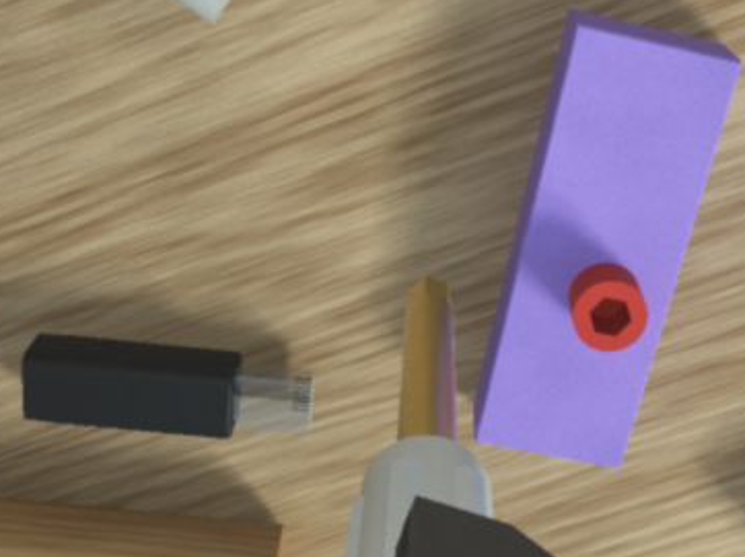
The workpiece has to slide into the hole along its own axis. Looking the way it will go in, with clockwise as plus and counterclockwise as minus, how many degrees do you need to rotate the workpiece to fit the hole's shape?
-7.4°
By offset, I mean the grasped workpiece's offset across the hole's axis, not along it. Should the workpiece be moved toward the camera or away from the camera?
away from the camera
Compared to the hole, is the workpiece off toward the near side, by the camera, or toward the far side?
Toward the near side, 12.7 mm.
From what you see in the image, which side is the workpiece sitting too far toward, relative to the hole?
The left
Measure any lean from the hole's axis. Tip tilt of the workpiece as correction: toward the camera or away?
As correction, the tip should be tilted 3.1° toward the camera.
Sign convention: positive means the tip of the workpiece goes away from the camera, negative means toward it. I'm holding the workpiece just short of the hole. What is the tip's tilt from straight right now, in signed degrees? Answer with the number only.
3.1
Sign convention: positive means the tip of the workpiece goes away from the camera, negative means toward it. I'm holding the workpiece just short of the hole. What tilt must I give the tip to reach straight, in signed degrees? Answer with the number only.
-3.1
